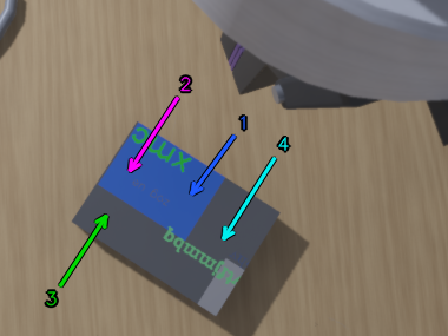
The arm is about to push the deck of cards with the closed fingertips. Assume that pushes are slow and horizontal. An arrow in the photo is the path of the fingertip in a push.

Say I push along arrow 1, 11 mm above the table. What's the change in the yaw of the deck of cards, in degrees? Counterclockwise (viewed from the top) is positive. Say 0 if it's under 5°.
0
